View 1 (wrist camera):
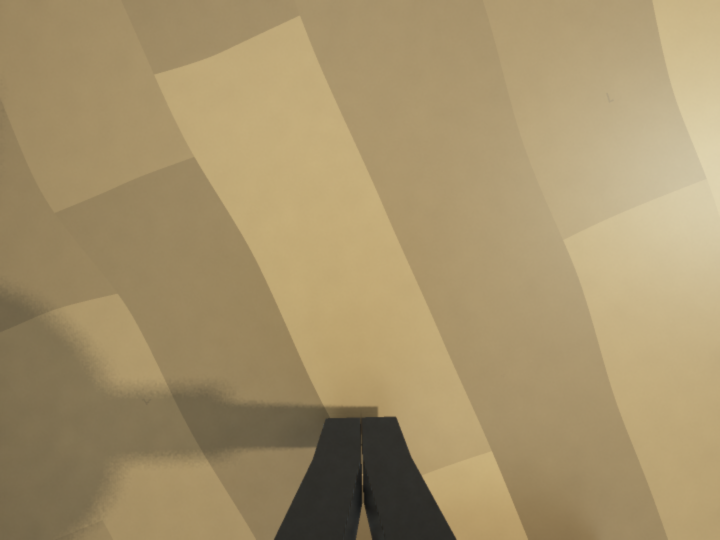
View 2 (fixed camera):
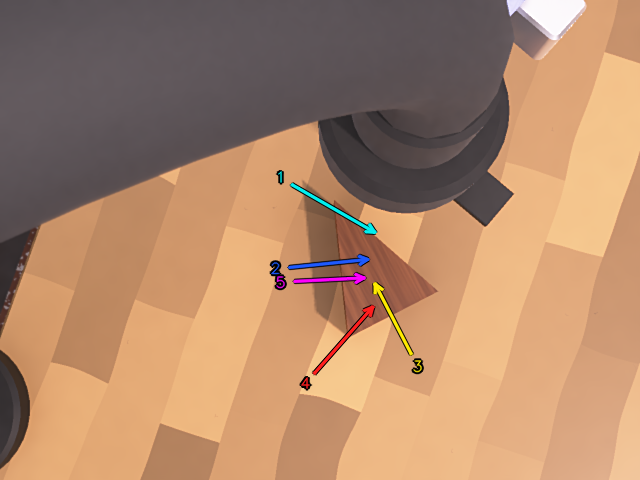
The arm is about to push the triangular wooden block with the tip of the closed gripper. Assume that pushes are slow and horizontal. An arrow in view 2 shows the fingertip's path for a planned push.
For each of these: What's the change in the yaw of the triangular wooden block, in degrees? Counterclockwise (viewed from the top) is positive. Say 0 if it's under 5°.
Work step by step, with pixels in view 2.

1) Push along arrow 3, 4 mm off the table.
Center of mass: (372, 276)
Path: (411, 353) to (375, 284)
The line of the push goes through the center of mass.
That leaves almost no lever to turn it.
Answer: 0
